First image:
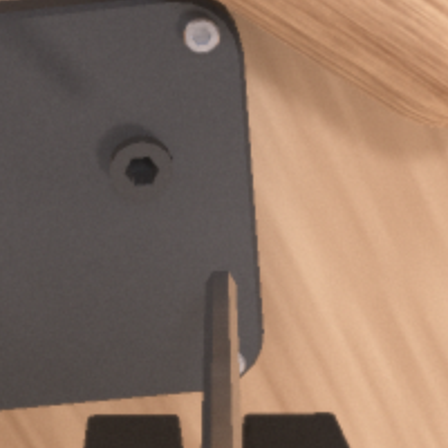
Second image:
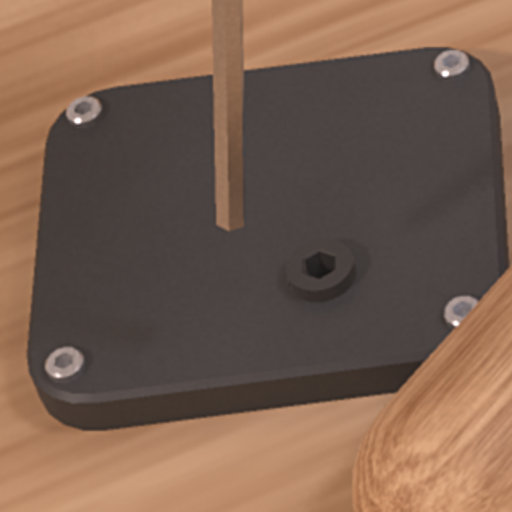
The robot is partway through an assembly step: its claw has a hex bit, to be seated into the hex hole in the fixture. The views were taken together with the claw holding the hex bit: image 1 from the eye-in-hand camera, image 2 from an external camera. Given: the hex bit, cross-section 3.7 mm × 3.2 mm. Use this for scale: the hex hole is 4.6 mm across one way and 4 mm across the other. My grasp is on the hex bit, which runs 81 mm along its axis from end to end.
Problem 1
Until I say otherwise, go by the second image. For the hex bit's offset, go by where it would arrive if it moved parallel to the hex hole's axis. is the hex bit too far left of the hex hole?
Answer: yes
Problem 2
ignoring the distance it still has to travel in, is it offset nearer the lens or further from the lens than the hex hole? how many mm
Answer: nearer the lens, 6.3 mm
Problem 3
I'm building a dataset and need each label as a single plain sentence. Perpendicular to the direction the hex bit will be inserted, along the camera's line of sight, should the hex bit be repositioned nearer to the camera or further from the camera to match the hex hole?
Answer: It should be repositioned further from the camera.
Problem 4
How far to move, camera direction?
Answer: 6.3 mm away from the camera.
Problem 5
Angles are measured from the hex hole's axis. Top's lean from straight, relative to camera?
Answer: 2° away from the camera.
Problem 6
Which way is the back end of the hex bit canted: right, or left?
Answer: It's canted right.
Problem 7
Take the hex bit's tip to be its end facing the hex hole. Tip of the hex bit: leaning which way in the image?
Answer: Left
